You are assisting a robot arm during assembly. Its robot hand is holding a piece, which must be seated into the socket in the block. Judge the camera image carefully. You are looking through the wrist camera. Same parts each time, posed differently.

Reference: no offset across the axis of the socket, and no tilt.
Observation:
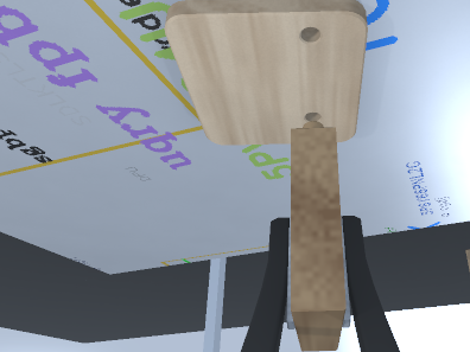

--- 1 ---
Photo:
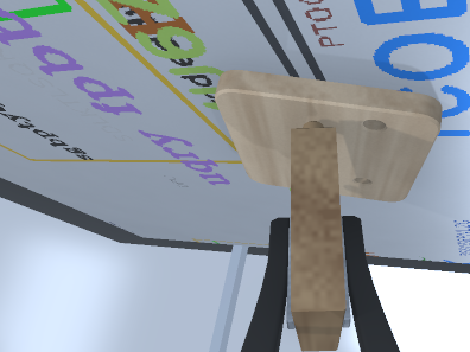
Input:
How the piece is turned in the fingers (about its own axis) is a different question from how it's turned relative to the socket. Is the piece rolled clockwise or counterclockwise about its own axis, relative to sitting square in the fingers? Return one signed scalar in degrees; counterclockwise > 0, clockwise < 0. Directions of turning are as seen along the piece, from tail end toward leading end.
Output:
0

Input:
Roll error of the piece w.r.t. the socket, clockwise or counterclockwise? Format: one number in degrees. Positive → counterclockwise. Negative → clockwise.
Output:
0

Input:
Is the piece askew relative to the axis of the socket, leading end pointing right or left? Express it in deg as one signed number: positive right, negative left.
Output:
-10

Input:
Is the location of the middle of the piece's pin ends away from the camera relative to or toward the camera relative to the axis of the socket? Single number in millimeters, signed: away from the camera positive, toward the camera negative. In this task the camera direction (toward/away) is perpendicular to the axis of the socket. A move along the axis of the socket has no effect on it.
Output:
+1.1

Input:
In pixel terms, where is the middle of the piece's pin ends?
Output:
(314, 165)

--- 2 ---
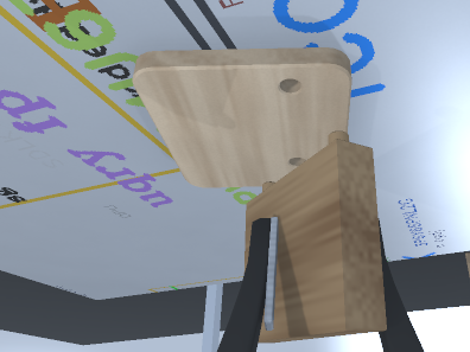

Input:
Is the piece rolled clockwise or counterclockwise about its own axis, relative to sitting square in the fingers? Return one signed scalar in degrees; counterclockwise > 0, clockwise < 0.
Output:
-32

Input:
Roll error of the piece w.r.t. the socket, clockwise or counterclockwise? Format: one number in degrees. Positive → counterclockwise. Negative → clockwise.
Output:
-32

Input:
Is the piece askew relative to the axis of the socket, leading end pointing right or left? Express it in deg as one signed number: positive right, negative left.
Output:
0

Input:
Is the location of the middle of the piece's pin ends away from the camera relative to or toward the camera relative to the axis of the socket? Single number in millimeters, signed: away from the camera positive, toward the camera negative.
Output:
-2.3

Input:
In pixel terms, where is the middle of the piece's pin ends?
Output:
(300, 162)

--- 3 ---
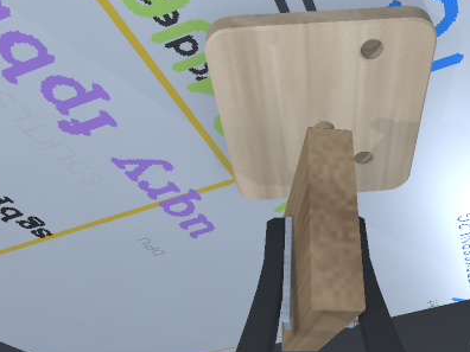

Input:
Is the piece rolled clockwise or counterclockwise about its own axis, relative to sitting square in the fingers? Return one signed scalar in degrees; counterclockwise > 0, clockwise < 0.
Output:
-11

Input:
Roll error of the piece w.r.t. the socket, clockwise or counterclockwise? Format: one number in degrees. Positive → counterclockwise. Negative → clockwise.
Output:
-11

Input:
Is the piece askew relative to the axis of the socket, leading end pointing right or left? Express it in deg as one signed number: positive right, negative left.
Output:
+5

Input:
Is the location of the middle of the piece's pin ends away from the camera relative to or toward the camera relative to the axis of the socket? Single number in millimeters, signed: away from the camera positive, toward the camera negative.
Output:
+12.8

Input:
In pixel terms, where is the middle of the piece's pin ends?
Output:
(311, 165)

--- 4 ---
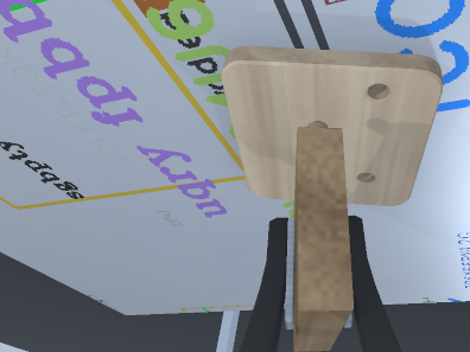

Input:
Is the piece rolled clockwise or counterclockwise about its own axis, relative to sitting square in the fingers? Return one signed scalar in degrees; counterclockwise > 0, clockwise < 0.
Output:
-4

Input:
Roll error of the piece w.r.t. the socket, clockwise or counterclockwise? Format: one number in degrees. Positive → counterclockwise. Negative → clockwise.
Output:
-4

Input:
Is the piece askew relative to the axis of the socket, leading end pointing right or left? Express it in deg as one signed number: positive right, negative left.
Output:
-6

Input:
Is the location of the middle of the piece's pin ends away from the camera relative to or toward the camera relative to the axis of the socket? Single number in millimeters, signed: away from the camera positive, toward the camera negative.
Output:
+3.4

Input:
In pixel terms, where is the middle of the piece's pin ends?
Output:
(313, 165)

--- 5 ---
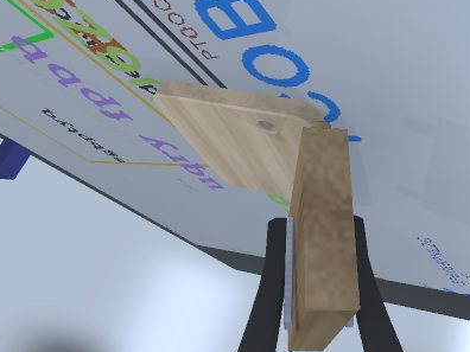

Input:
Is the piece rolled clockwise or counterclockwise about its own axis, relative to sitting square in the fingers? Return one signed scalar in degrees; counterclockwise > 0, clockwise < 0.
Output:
-7

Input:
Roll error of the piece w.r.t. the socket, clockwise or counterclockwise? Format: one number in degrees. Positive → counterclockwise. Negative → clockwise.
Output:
-19

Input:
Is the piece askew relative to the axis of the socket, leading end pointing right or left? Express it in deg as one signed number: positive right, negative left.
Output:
-19

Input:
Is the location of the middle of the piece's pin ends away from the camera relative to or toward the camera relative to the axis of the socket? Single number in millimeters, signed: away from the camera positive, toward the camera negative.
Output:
-25.4

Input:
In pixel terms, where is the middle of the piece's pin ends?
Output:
(312, 165)

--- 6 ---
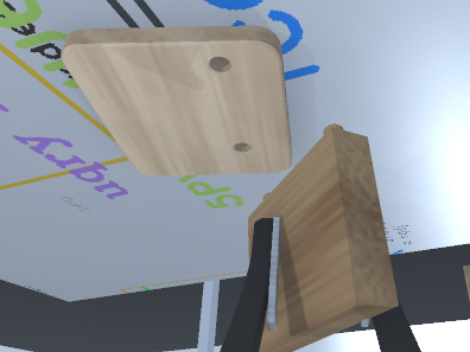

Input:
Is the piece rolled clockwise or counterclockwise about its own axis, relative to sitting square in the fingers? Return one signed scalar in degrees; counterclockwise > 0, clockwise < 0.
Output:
-30

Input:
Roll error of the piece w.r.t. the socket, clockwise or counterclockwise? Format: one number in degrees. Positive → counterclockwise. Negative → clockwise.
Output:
-30

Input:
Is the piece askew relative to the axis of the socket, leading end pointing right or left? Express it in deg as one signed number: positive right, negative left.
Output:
-4

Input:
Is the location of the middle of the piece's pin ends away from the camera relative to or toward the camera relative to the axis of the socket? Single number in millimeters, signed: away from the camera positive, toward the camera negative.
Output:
+0.3

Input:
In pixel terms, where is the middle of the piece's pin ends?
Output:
(298, 165)

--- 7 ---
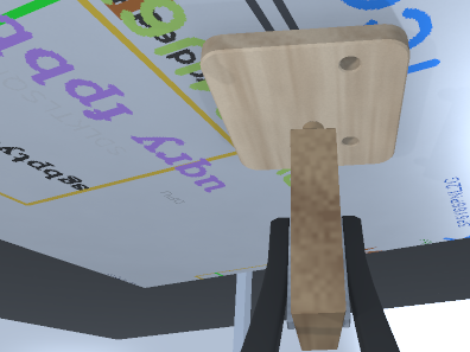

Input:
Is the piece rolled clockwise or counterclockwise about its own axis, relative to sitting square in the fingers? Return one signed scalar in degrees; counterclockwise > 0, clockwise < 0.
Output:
0

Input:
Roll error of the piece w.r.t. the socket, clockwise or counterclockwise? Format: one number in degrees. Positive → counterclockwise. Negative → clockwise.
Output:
-3

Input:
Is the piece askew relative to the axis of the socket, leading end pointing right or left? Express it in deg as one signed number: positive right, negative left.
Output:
0

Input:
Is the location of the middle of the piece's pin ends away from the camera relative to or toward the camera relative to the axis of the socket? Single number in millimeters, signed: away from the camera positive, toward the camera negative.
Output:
-0.9

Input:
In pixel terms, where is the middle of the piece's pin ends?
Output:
(314, 164)
